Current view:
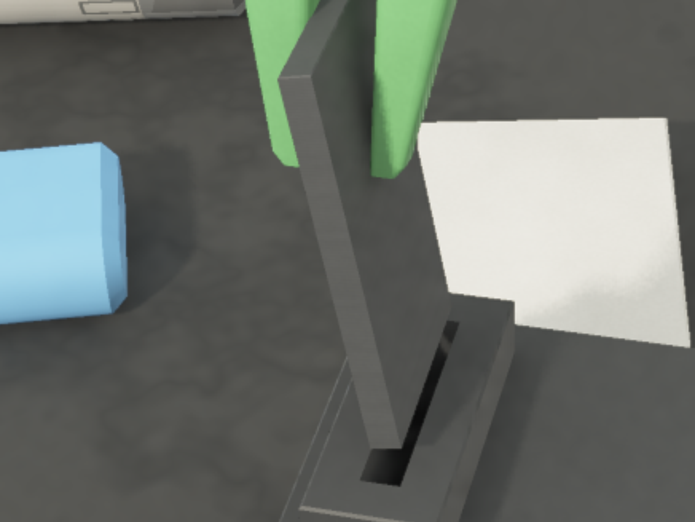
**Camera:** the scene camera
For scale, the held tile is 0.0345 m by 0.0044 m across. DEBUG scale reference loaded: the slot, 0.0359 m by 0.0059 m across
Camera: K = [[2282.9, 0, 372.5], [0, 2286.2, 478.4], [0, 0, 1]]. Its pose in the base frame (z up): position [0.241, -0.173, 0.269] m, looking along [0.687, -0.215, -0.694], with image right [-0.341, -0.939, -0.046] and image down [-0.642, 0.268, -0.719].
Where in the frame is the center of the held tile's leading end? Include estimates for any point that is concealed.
(413, 375)
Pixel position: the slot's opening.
(411, 398)
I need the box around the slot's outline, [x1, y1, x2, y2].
[359, 316, 459, 486]
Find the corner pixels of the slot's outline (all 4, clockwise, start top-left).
(421, 316), (459, 321), (400, 486), (359, 480)
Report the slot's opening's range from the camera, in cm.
32.9 cm
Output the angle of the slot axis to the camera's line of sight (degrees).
48
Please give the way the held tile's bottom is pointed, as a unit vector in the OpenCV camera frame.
[0.20, 0.78, 0.59]
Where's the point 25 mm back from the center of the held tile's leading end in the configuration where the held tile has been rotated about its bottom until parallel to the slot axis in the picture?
(406, 237)
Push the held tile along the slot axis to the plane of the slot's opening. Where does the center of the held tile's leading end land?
(413, 391)
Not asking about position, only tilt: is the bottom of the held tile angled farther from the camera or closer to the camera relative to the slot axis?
closer
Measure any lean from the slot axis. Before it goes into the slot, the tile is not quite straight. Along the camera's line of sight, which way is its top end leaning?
Away from the camera
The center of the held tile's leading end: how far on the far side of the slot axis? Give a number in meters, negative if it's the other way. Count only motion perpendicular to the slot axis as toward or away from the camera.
+0.001
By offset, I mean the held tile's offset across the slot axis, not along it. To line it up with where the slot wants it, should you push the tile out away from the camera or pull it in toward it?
Pull in
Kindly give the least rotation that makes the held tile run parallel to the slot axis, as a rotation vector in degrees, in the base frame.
[6, -9, 0]
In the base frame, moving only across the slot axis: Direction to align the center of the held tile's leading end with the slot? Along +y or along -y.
+y
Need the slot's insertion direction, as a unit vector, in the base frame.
[0.00, 0.00, -1.00]
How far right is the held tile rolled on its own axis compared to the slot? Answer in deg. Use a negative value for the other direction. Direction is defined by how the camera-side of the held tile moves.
+2
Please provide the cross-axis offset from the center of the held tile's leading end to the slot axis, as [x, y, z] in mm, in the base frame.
[-1.3, 0.8, 0.0]
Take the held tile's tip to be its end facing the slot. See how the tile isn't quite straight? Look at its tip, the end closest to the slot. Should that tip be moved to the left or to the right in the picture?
Left
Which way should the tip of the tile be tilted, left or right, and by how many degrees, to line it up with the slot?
Left, 9 degrees
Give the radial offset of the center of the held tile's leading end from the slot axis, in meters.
0.002
